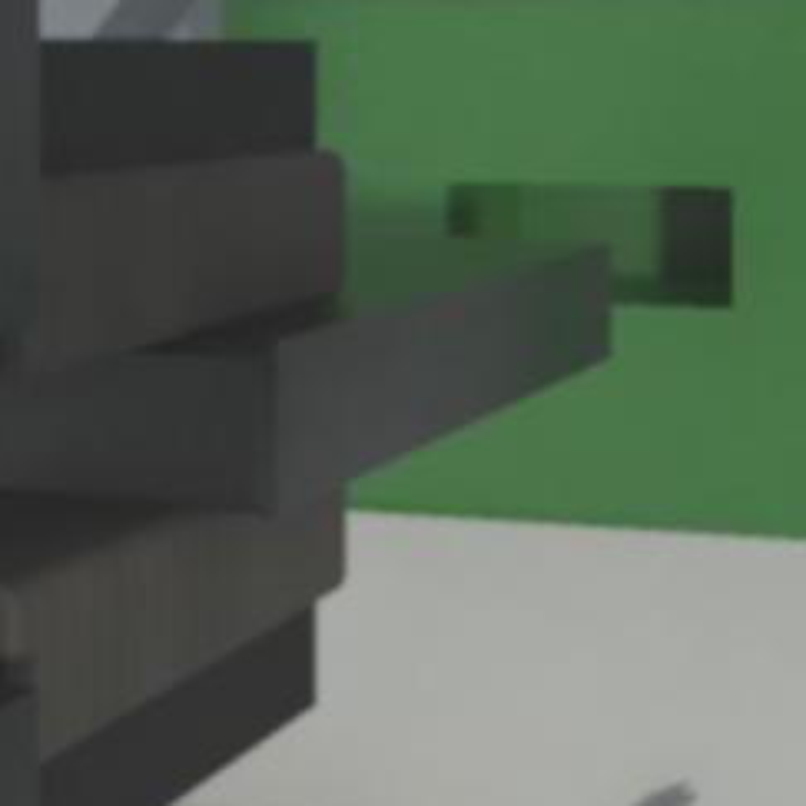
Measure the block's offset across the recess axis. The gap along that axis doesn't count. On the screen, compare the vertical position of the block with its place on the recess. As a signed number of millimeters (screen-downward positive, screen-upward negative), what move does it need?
-1 mm
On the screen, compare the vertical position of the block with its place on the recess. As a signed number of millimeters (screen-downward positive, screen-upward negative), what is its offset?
+1 mm
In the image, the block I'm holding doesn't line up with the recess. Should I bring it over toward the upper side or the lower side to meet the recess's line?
upper
